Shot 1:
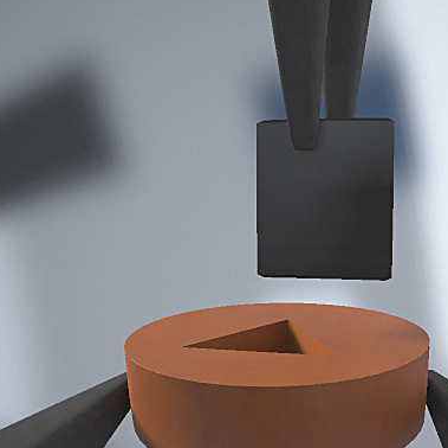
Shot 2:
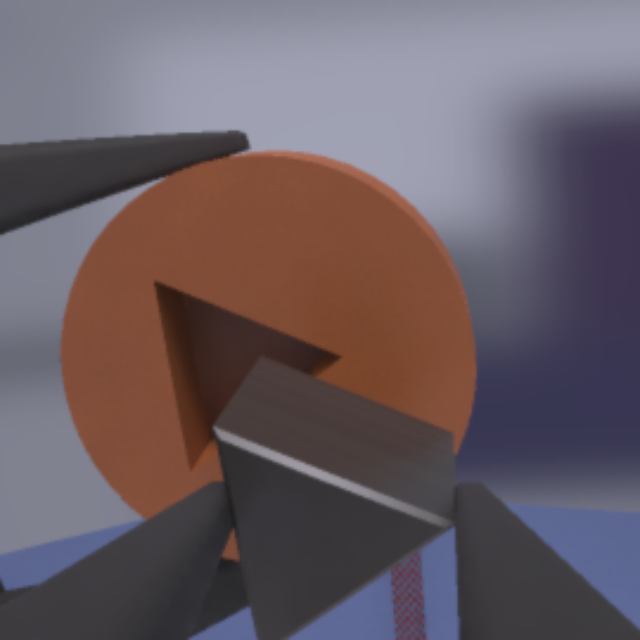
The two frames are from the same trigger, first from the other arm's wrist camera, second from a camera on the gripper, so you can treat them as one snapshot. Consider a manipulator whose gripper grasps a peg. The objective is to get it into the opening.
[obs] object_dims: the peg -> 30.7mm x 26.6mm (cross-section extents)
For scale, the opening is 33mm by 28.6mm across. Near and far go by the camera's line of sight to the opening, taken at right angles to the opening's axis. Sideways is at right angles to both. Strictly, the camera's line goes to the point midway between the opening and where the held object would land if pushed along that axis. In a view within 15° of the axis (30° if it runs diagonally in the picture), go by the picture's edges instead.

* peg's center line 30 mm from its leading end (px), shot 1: (329, 149)
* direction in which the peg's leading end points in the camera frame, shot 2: [0.04, -0.26, 0.97]
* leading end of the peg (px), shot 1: (328, 273)
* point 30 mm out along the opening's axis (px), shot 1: (266, 199)
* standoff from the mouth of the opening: 12 mm
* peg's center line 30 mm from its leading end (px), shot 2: (314, 522)
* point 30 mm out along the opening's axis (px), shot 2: (184, 427)
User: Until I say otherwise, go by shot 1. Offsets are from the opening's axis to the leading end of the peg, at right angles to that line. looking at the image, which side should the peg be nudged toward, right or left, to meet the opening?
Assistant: left
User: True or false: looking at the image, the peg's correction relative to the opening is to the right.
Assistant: False
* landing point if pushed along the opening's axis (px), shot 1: (328, 322)
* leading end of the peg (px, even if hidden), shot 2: (336, 444)
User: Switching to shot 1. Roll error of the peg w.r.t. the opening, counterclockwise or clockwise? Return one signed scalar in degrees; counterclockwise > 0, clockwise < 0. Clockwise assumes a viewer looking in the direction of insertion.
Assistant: 0
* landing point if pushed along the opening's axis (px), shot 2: (343, 421)
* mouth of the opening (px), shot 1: (268, 339)
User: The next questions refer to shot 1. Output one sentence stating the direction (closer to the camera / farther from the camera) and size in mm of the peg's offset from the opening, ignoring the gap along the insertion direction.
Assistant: The peg is 15 mm farther from the camera.
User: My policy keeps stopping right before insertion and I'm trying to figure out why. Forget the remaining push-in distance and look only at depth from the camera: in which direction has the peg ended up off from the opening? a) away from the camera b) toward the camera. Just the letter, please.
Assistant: a
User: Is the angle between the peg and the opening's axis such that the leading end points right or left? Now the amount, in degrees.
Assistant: 0°
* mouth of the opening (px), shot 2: (227, 371)
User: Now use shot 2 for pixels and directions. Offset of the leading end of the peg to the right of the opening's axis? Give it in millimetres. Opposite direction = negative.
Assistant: 20
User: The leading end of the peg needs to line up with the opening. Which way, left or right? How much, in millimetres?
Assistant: left, 20 mm
